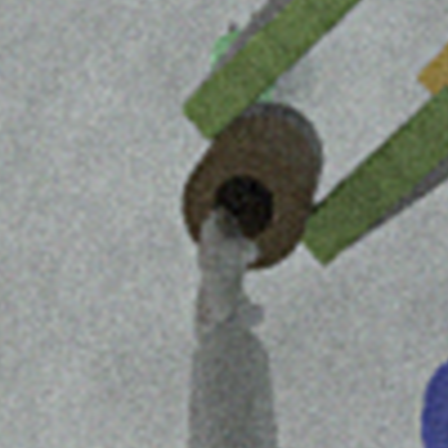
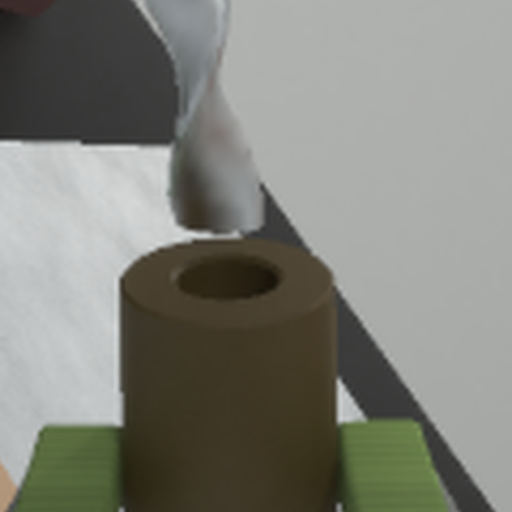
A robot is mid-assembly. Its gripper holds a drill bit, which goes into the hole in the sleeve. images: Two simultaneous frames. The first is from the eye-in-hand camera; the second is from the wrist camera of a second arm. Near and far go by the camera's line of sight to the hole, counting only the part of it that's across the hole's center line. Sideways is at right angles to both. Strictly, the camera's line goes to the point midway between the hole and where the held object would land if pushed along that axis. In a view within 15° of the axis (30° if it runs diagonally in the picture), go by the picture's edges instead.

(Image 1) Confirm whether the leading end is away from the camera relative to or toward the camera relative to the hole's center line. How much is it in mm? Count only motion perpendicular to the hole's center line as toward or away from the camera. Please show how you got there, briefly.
Image 1: leading end at (227, 234), hole at (244, 208)
Image 2: leading end at (218, 223), hole at (227, 275)
Let g be the gap along the axis, d the offset away from image 1's camera, and s the offset to the right in image 1
s ≈ -0.6 mm
In image 1 it looks 5.0 mm out along the axis: 0.32 g + 0.95 d = 5.0
In image 2 it looks 5.1 mm out along the axis: 0.93 g + 0.35 d - 0.13 s = 5.1
Solving: g = 3.9 mm, d = 3.9 mm
Final answer: away, 3.9 mm
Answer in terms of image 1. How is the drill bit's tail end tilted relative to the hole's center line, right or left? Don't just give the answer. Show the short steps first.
Leading end at (227, 234)
50 mm back along its center line: (230, 366)
If it were straight, that would be at (164, 362)
The difference has a component of 61.3 px right
At about 8.17 px/mm, that's 61.3 / 8.17 = 7.5 mm
Its tail end leans asin(7.5 / 50) = 9° that way, so its leading end points left
Final answer: right
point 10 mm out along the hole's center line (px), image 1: (235, 226)
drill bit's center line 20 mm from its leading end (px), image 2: (193, 40)
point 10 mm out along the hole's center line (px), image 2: (225, 177)
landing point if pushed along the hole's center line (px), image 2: (219, 260)
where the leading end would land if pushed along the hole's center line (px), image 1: (231, 226)
